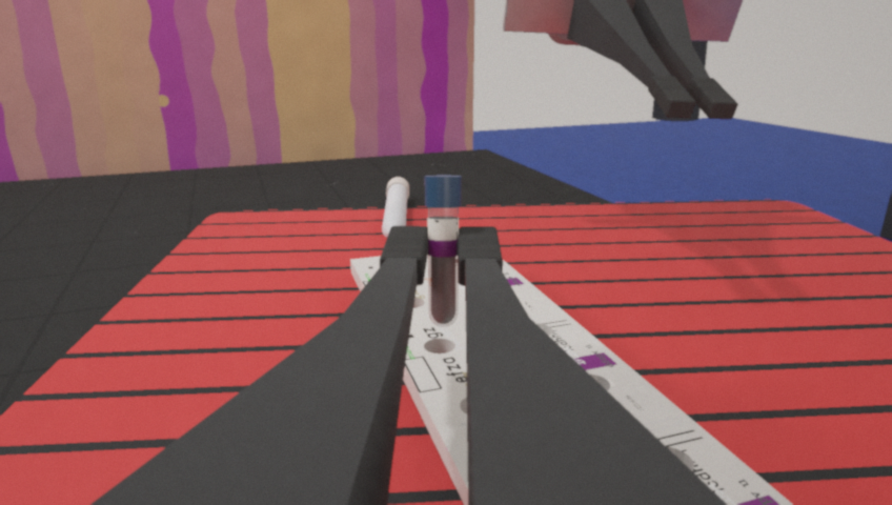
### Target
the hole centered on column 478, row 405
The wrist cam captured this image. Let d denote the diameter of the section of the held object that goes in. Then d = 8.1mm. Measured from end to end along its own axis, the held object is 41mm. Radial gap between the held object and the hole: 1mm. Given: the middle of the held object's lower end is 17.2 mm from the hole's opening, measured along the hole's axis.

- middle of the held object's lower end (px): (443,326)
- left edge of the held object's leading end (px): (436,326)
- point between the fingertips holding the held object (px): (443,238)
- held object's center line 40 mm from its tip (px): (443,179)
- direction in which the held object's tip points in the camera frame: [0.00, 0.99, 0.17]
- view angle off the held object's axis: 73.3°
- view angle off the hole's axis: 55.8°
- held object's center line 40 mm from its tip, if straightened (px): (443,183)
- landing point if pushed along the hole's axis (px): (443,380)

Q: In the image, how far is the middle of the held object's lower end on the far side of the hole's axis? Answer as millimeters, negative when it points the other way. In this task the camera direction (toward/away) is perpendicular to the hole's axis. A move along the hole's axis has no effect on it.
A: 11.9

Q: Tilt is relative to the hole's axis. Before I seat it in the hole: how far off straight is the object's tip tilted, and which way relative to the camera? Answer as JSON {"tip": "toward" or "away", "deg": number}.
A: {"tip": "toward", "deg": 10.3}

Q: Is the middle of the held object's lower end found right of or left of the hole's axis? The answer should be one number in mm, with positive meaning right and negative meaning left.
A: -9.7
